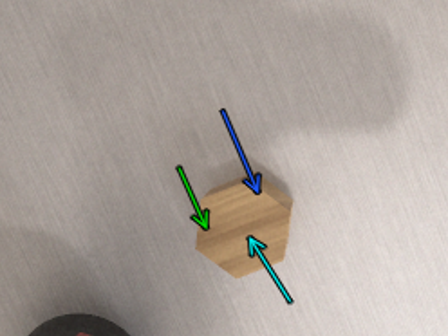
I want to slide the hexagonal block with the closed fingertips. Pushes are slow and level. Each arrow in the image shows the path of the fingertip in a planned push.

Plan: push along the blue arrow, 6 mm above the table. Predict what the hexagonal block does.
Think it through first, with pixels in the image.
The push goes from (222, 110) to (257, 191).
In the image, it goes mostly down.
The center of mass is at (245, 223).
The push's line passes right of the center of mass.
Pushing down, right of the center of mass, turns it clockwise.
Answer: It slides, and turns clockwise by about 25° (seen from above).
